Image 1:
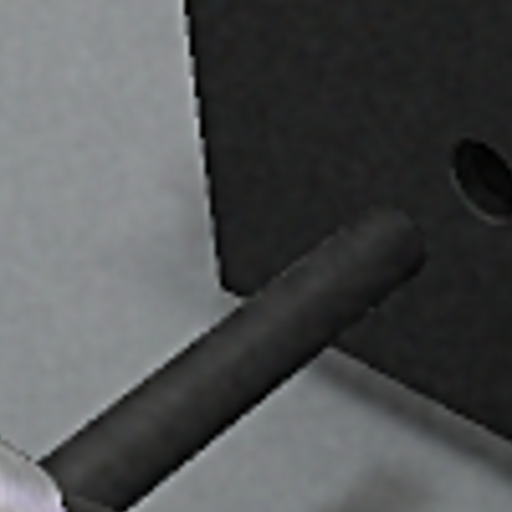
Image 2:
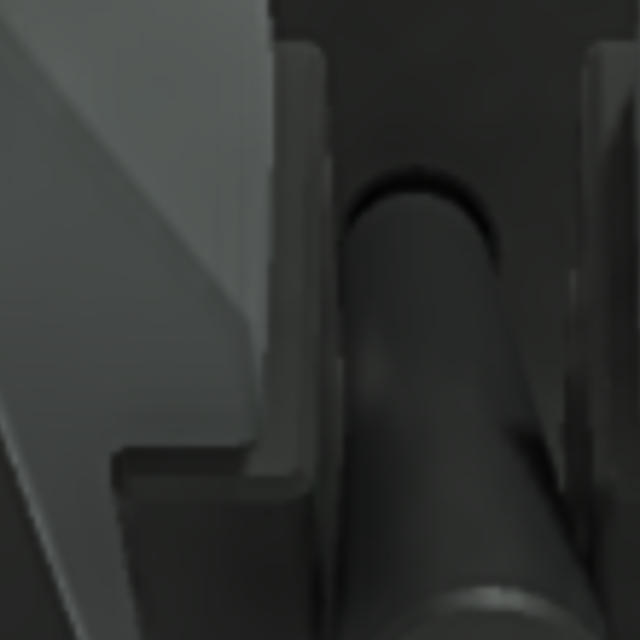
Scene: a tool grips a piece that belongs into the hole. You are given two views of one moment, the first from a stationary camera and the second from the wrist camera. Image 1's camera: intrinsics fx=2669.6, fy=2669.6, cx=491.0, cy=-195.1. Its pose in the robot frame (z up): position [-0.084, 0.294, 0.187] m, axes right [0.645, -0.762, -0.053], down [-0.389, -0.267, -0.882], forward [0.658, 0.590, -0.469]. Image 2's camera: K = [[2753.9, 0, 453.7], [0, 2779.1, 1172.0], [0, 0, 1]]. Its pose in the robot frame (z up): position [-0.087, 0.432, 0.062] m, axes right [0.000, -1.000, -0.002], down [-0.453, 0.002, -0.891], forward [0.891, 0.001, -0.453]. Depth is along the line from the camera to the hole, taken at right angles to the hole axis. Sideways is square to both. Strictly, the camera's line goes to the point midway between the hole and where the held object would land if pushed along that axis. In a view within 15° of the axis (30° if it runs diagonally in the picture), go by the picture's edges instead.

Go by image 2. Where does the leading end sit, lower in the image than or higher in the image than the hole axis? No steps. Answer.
higher
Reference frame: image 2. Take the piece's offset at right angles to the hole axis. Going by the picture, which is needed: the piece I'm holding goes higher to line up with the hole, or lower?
lower
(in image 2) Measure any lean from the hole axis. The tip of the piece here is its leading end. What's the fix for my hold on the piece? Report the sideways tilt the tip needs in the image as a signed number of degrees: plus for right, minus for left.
2°
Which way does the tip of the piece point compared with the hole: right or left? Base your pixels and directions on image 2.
Left
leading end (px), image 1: (397, 236)
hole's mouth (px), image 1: (483, 182)
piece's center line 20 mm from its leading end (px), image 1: (248, 355)
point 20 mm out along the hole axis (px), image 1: (338, 290)
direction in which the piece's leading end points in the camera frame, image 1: [0.62, -0.40, 0.68]
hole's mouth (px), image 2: (416, 255)
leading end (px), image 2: (414, 273)
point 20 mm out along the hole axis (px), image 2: (411, 323)
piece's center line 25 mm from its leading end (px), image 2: (429, 372)
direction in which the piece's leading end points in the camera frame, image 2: [-0.04, -0.45, 0.89]
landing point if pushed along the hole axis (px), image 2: (416, 235)
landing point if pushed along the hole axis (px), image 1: (482, 173)
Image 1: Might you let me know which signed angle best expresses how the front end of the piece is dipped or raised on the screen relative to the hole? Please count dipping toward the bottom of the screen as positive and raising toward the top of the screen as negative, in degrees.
-2°
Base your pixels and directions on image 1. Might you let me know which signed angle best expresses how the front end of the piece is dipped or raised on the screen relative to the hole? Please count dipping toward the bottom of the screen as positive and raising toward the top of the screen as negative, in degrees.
-2°
